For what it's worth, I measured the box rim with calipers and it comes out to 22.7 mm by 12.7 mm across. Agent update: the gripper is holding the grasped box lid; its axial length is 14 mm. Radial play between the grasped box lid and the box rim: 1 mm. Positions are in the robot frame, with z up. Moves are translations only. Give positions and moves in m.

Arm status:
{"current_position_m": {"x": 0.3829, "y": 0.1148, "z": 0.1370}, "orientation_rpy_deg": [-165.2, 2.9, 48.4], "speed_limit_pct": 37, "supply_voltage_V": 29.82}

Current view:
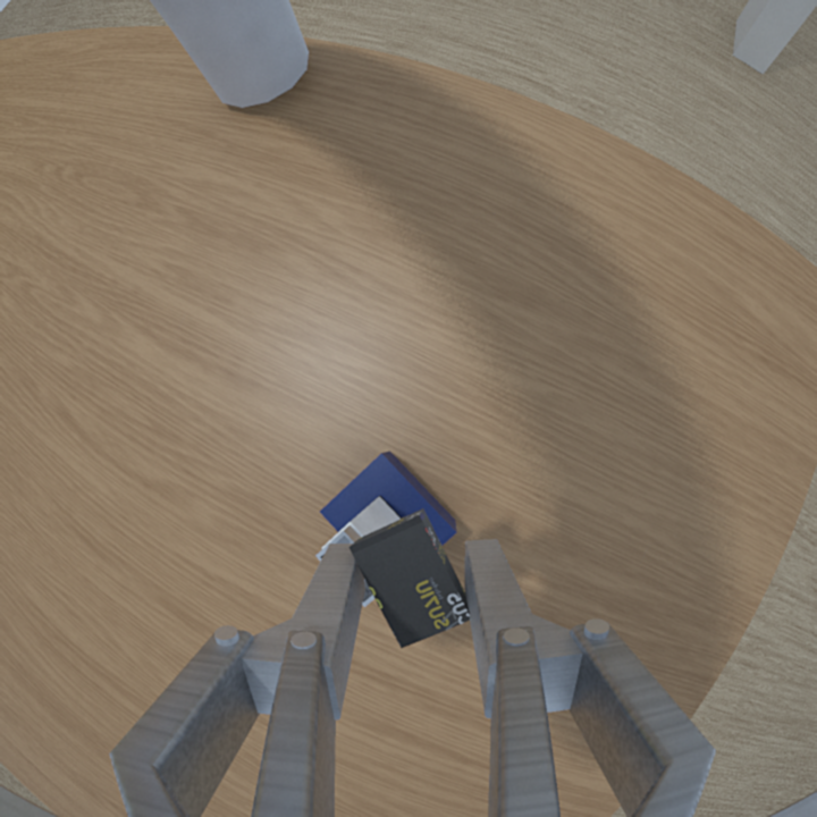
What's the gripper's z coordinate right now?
0.1370 m
